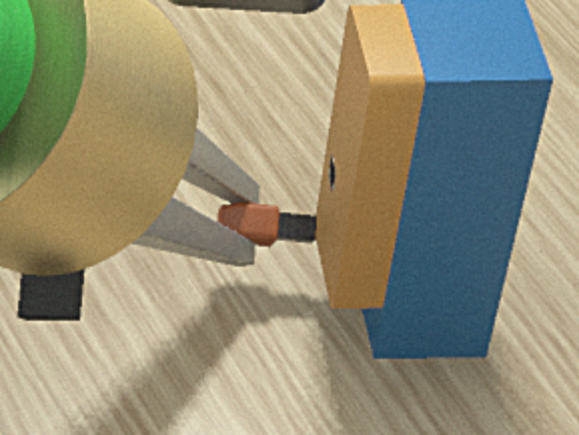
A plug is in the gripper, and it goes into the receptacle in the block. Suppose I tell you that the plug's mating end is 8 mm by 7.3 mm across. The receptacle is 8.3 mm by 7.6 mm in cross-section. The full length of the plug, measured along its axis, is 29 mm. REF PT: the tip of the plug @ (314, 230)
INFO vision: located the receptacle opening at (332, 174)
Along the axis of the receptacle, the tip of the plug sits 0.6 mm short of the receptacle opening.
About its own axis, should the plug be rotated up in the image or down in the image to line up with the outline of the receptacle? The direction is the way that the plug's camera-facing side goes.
Up
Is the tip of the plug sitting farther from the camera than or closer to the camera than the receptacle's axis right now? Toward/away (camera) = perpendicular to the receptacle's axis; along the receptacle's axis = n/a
Farther
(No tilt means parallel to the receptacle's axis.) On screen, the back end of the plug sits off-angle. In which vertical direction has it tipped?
Up
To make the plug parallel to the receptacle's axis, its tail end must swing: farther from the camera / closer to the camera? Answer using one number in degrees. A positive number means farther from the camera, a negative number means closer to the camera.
-2
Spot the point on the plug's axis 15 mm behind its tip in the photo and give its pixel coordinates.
(265, 225)
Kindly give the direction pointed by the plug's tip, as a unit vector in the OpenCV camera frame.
[0.99, 0.10, -0.03]
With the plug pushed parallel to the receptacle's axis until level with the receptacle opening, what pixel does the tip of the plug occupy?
(316, 230)
